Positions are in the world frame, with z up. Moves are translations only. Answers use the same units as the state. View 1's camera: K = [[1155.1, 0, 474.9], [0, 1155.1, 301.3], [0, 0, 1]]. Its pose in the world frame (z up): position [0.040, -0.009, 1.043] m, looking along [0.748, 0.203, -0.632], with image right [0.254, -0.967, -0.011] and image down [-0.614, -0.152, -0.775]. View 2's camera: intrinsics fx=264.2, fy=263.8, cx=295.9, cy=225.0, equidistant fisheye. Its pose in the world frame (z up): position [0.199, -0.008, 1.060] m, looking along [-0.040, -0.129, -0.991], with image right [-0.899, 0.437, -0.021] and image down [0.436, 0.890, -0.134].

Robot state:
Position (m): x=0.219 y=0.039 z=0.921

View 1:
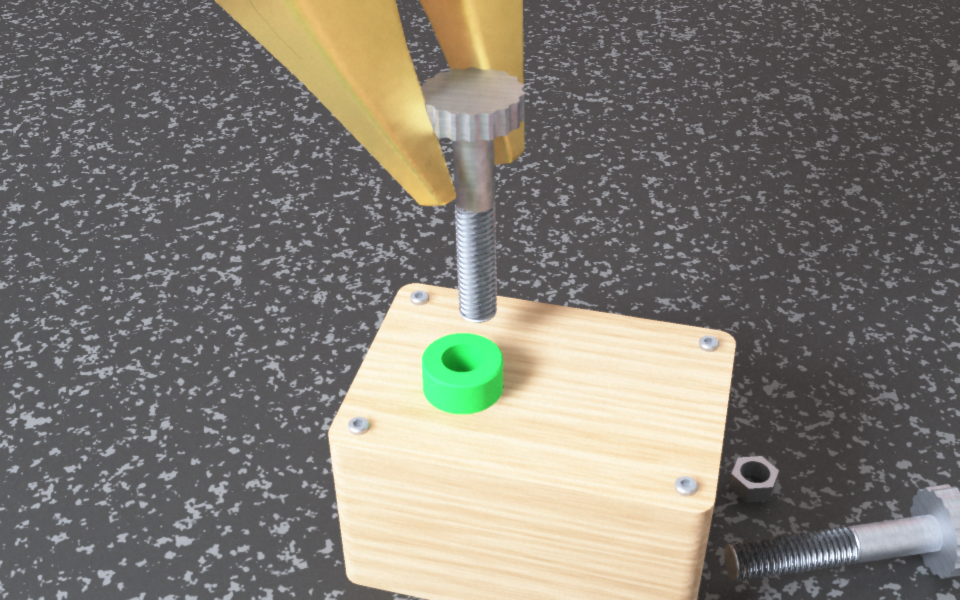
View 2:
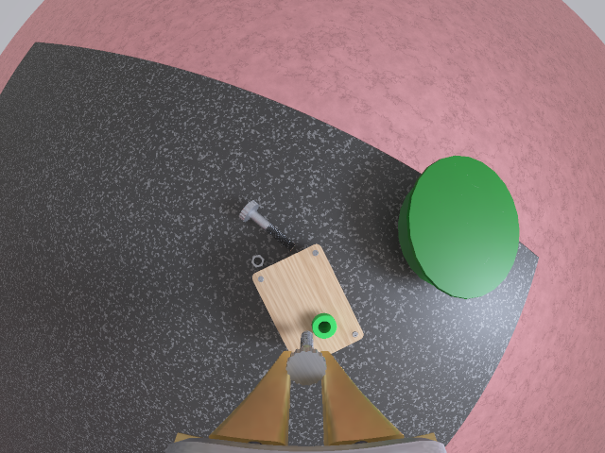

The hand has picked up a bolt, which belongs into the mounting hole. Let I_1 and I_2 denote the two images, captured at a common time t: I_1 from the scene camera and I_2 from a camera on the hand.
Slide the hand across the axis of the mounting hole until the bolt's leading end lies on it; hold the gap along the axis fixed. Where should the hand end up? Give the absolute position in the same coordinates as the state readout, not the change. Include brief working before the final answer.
Now at x=0.219 y=0.039 z=0.921
Move by x=-0.013 y=0.000 z=0.000
x: 0.219 - 0.013 = 0.206
y: 0.039 + 0.000 = 0.039
z: 0.921 + 0.000 = 0.921
So: x=0.206 y=0.039 z=0.921
